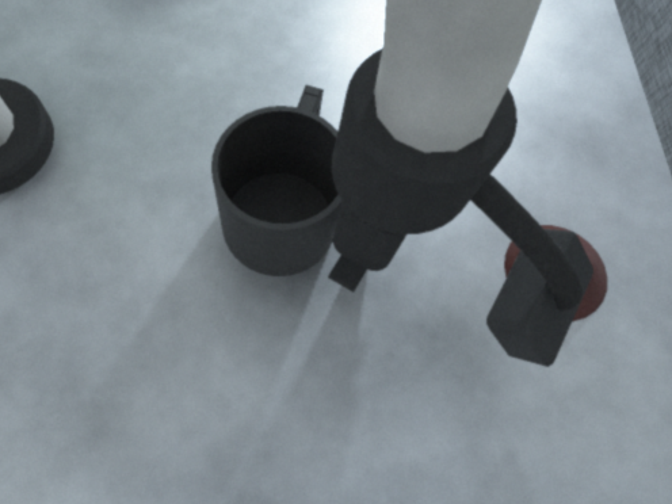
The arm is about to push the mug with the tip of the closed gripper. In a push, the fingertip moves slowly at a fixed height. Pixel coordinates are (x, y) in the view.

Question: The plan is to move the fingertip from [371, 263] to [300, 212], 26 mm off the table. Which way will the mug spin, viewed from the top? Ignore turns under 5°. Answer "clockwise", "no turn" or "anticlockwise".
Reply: no turn
